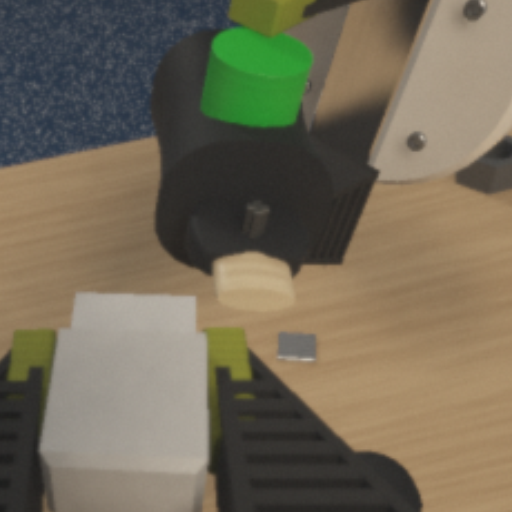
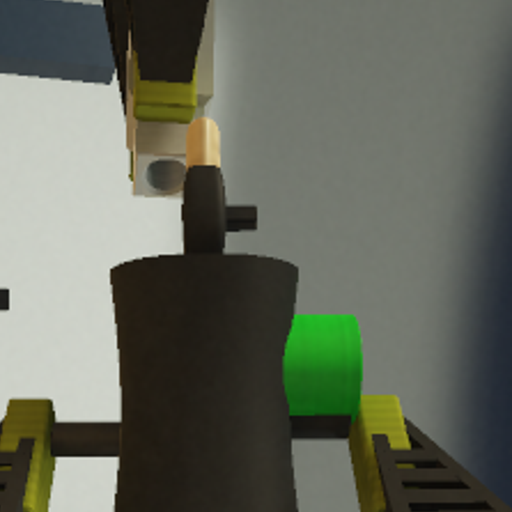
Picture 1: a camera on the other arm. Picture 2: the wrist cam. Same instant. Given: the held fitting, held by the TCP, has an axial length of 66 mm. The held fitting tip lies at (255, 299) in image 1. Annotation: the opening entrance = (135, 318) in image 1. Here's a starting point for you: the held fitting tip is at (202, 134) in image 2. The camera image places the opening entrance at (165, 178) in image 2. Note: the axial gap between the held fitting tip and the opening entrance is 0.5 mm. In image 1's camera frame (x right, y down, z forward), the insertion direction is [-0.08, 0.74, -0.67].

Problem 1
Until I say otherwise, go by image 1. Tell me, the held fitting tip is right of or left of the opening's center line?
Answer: Right

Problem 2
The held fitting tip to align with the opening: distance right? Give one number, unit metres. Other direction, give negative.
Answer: -0.020

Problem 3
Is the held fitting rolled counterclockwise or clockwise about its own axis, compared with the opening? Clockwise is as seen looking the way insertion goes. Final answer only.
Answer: Counterclockwise

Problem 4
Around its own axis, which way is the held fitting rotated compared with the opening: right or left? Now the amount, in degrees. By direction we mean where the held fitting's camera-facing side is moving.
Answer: Right, 6 degrees

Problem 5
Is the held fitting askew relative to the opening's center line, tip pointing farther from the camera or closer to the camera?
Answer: Farther

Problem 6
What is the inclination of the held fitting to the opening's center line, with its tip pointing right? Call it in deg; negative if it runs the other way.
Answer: 3

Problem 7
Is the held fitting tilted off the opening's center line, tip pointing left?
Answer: No

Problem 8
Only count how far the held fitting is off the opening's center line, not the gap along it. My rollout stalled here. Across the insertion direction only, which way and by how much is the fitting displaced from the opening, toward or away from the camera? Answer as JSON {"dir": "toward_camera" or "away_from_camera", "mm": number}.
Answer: {"dir": "toward_camera", "mm": 4}

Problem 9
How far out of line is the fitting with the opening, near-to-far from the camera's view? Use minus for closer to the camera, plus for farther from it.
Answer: -4 mm

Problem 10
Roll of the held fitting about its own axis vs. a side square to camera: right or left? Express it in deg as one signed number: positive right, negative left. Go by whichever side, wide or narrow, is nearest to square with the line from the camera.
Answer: 19
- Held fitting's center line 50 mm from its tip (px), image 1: (230, 136)
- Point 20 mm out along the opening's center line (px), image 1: (140, 247)
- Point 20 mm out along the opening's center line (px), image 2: (163, 282)
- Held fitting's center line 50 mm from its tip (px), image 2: (205, 437)
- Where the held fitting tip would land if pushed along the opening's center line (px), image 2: (202, 130)
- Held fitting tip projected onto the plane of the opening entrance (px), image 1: (255, 301)
